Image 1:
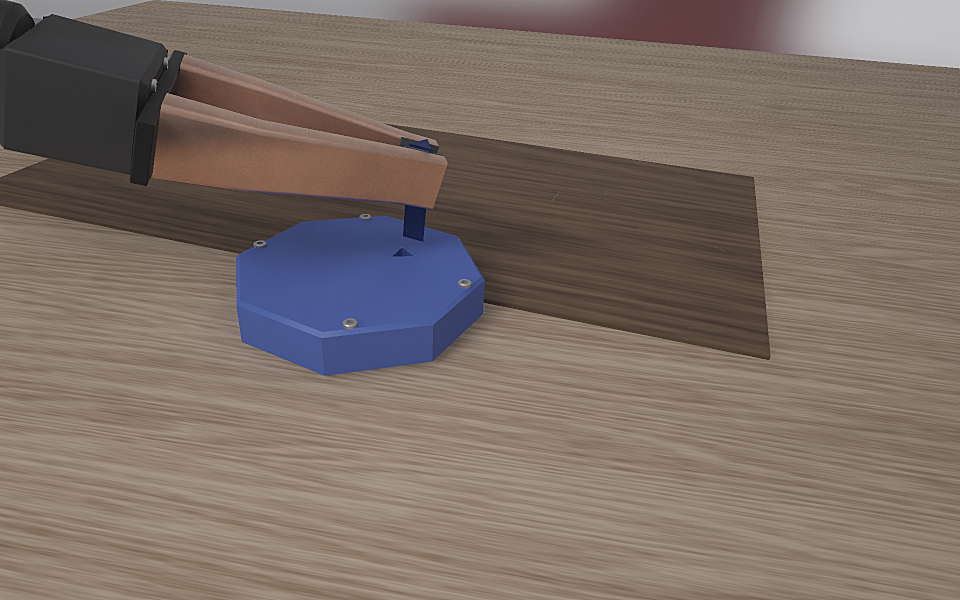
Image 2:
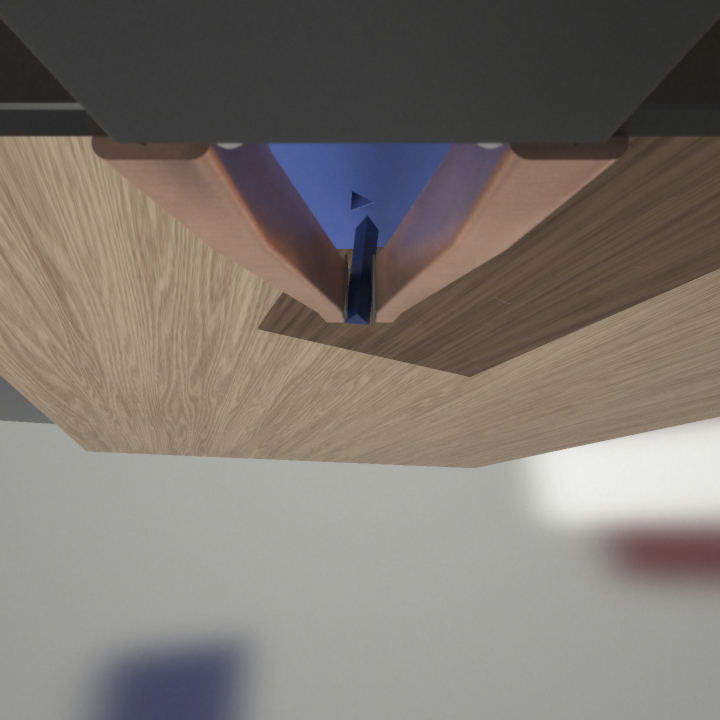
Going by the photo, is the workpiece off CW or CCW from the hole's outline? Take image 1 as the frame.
It's off 26° CW.
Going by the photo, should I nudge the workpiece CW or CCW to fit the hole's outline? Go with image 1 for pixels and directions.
Nudge it 26° CCW.
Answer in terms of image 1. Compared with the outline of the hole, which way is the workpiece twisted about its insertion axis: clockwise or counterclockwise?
It's twisted clockwise.
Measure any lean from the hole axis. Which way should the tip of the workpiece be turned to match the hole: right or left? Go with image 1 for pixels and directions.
Right
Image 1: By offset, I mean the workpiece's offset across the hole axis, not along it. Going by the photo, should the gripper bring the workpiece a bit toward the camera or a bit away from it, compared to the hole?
A bit toward the camera, 5 mm.
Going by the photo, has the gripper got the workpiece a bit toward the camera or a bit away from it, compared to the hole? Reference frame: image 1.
A bit away from the camera, 5 mm.
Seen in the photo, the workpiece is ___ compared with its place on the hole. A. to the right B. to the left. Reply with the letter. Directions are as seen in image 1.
A
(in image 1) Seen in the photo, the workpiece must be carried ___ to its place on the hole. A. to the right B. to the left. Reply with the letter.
B
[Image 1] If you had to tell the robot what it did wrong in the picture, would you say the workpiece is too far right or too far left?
I'd say it's too far right.
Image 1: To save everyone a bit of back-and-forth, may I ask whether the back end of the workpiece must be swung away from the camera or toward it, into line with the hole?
Away
